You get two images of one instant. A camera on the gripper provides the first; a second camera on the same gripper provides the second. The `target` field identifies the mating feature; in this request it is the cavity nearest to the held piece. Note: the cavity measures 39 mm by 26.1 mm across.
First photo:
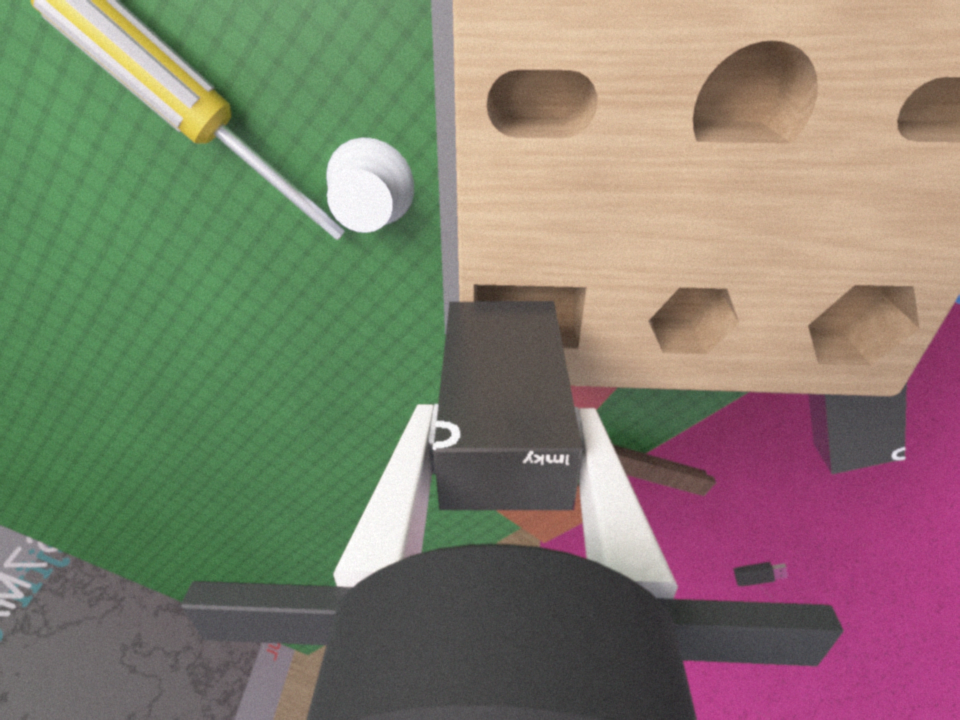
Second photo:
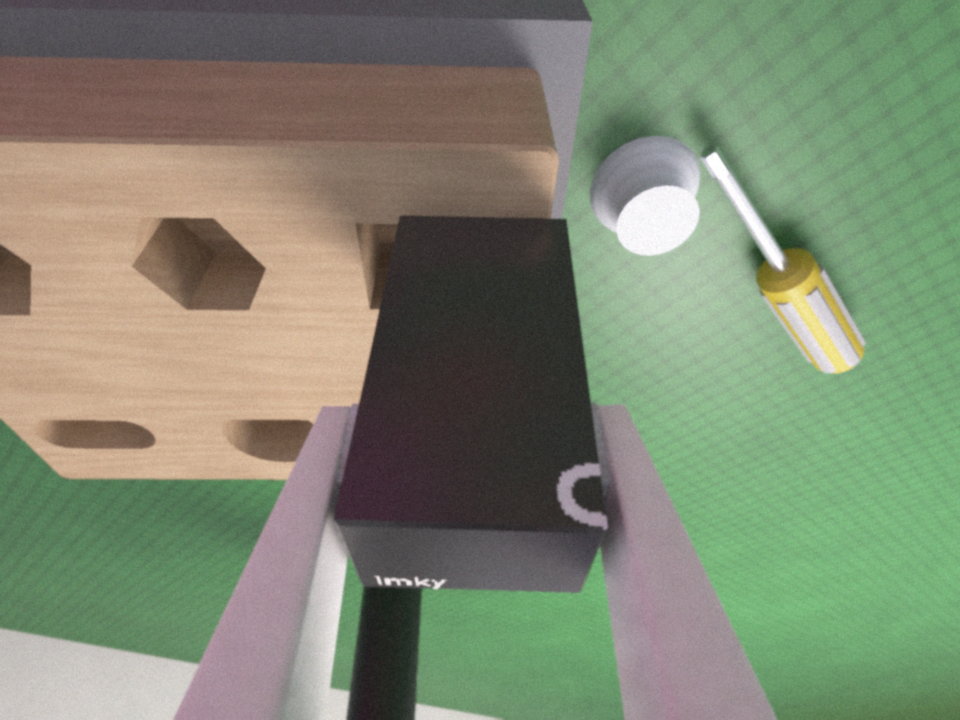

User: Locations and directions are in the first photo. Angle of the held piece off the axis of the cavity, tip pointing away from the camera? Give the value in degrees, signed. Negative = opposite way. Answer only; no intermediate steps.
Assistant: 0.6
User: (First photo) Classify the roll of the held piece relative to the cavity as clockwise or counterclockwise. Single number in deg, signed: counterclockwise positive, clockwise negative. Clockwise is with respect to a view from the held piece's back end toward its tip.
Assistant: 1.1
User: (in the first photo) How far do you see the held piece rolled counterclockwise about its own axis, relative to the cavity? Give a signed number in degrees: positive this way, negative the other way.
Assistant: 1.1
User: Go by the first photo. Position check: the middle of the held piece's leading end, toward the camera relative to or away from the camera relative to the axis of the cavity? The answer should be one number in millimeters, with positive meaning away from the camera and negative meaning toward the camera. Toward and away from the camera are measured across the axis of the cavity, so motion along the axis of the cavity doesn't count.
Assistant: 4.1
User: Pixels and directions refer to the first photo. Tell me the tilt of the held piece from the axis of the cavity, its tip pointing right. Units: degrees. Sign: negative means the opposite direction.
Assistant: -2.2
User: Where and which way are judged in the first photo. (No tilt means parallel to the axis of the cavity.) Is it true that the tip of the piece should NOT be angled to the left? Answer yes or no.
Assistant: yes
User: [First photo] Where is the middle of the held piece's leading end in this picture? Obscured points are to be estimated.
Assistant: (501, 328)
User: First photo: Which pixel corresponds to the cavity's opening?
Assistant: (527, 317)
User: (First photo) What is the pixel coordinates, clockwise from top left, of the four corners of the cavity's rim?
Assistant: (473, 284), (586, 287), (578, 348), (473, 345)
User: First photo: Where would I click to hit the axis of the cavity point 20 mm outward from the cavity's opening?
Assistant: (529, 350)
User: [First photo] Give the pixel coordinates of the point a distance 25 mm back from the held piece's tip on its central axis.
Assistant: (502, 370)
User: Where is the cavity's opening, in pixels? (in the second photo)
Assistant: (443, 270)
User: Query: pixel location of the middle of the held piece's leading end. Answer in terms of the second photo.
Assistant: (482, 258)
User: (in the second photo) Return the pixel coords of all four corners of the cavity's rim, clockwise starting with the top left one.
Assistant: (355, 223), (528, 226), (519, 311), (369, 309)
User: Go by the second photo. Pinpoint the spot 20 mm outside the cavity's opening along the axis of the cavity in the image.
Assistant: (440, 328)
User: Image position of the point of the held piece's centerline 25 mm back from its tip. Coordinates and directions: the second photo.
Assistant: (479, 333)
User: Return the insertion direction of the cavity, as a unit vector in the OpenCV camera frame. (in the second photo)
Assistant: [-0.01, -0.74, 0.67]
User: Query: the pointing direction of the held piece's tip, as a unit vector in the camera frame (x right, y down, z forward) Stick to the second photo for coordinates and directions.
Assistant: [0.03, -0.75, 0.66]
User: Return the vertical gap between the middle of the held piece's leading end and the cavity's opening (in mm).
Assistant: 0.9 mm
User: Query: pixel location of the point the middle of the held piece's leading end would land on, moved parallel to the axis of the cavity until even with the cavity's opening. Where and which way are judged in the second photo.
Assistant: (482, 256)
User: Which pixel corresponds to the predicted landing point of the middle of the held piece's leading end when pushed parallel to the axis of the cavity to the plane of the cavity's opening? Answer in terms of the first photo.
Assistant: (501, 327)
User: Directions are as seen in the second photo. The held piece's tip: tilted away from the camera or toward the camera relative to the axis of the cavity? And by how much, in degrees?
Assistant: Toward, 0.7 degrees
